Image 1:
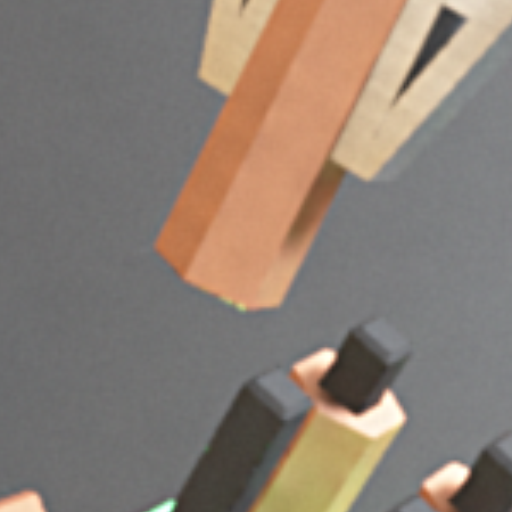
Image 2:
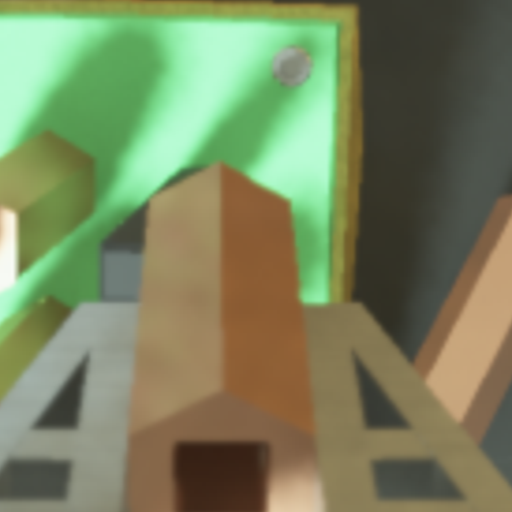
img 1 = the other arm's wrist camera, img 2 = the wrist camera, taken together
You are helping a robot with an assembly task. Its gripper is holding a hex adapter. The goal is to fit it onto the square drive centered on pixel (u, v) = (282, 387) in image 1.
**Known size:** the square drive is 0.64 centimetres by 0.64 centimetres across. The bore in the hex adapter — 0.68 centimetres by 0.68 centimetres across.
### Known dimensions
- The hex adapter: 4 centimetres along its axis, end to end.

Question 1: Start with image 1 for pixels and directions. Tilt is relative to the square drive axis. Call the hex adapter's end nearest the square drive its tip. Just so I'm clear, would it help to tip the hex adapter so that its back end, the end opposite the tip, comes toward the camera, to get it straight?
Yes
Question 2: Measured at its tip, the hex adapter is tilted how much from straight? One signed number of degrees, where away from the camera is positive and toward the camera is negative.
-15°
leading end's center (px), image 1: [215, 278]
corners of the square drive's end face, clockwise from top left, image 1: [252, 378], [278, 365], [312, 397], [287, 410]
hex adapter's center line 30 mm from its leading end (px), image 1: [340, 30]
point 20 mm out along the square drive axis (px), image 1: [366, 248]
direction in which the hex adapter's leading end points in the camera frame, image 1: [-0.44, 0.89, 0.10]
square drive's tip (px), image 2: [127, 275]
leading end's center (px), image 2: [220, 233]
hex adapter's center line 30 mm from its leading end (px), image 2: [221, 406]
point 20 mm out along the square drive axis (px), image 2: [82, 328]
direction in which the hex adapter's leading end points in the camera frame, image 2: [0.00, -0.52, 0.85]
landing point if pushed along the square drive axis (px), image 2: [233, 215]
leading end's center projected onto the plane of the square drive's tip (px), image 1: [180, 341]
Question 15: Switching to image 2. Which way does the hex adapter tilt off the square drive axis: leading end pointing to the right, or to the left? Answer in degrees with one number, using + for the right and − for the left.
-8
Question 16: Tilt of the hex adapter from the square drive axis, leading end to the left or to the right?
left
